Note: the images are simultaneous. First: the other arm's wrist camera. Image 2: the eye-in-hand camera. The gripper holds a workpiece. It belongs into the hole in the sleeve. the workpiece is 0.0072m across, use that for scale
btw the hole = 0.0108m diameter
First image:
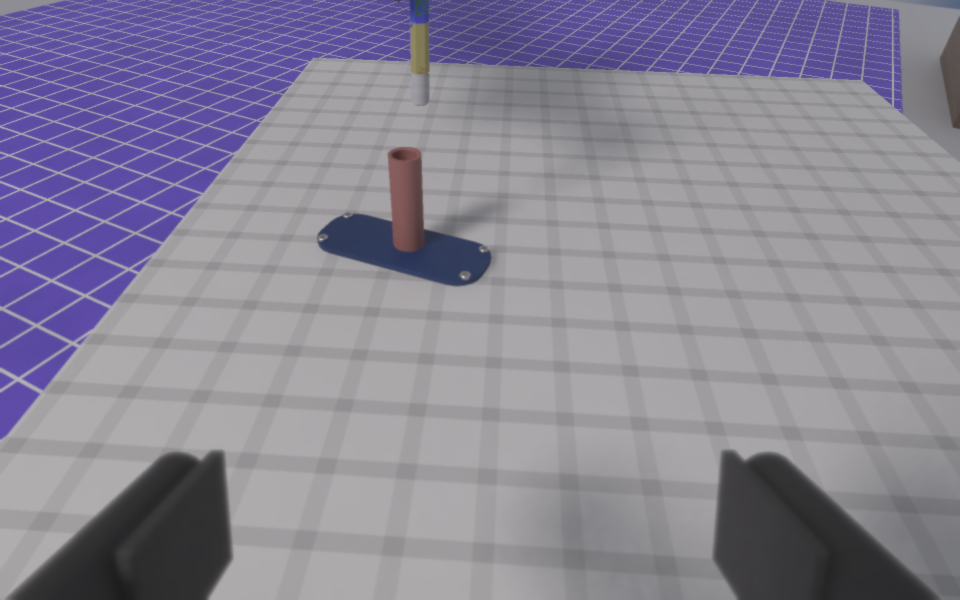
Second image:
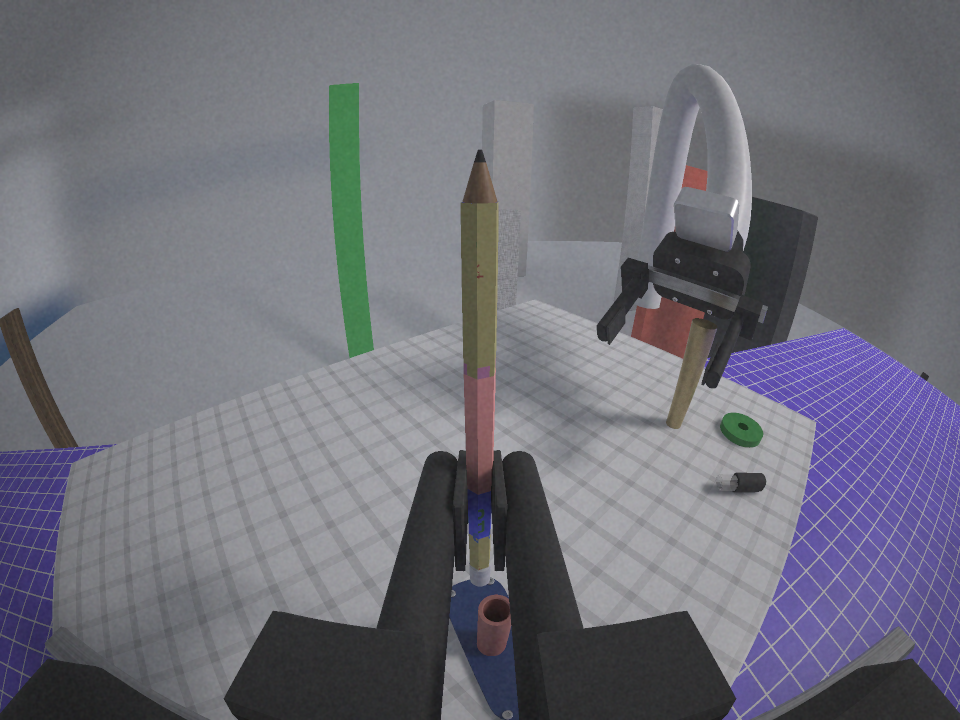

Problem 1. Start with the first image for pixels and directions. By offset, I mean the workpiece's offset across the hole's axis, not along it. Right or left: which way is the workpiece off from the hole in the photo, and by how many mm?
Right, 7.6 mm
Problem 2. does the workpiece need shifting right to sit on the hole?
no
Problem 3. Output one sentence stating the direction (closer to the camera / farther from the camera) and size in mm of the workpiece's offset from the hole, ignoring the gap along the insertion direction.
The workpiece is 1.8 mm farther from the camera.
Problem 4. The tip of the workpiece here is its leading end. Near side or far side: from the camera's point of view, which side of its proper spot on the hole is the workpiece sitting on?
Far side
